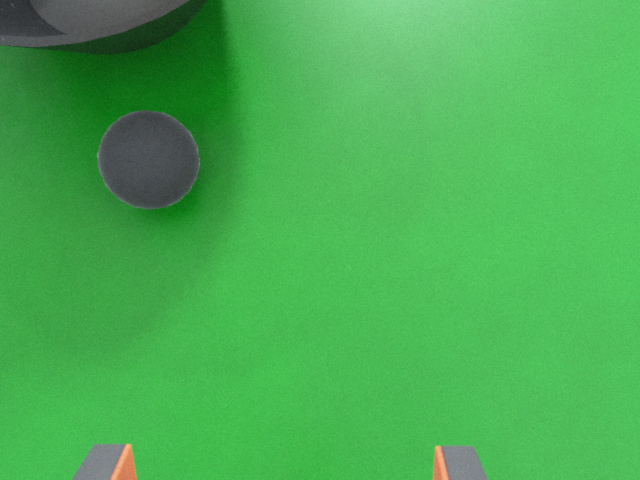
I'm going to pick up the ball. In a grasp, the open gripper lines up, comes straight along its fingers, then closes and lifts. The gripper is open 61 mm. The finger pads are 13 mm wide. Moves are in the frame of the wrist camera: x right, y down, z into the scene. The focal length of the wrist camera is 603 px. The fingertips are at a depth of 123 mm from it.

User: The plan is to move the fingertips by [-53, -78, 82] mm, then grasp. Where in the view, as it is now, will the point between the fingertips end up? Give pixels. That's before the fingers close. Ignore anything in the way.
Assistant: [143, 149]

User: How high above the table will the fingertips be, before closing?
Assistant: 23 mm

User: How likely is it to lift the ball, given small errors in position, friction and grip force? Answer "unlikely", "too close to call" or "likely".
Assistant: likely
